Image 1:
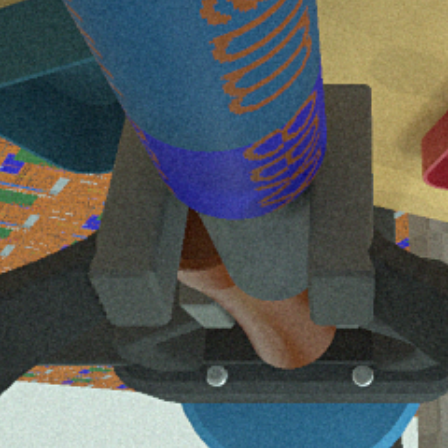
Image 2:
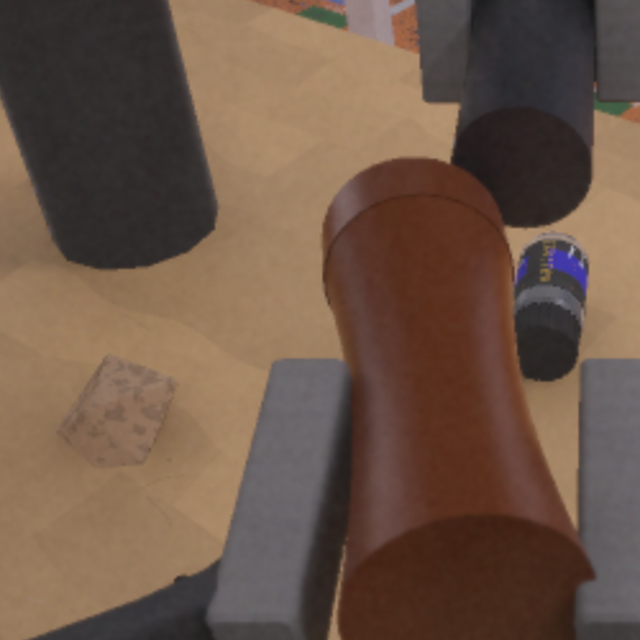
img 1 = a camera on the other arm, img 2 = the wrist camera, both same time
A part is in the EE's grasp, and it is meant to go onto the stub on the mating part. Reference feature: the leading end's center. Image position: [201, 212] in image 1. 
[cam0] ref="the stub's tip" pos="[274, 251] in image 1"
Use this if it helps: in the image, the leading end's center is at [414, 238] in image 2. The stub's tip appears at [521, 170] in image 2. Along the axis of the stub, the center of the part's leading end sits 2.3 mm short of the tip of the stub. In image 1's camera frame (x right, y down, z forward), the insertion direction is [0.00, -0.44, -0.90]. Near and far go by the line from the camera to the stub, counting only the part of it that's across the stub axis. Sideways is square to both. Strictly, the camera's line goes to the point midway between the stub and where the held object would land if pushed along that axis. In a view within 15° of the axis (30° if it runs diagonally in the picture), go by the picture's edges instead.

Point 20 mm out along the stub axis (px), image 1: [284, 286]
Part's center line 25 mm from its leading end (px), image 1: [250, 272]
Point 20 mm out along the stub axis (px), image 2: [510, 292]
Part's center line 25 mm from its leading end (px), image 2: [434, 376]
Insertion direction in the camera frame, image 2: [0.01, -0.71, 0.71]
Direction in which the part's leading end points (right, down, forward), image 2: [-0.19, -0.61, 0.77]
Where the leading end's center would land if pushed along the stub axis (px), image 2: [416, 226]
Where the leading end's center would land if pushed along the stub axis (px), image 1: [199, 207]
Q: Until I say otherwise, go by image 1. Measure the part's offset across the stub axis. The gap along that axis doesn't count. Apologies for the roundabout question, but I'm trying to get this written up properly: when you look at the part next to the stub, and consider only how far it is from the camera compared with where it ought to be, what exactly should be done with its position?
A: Move it closer to the camera
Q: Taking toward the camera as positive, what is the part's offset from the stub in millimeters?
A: -11.2 mm
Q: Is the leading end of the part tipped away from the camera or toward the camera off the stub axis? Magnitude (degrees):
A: 11 degrees away
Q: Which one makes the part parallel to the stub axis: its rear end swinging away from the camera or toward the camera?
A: Away
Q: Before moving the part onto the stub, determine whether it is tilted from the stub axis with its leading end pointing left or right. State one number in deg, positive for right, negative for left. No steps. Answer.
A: -8
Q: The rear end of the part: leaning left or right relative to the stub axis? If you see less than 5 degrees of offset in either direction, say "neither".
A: Right
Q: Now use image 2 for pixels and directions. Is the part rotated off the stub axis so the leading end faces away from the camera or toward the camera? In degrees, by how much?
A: 9 degrees away
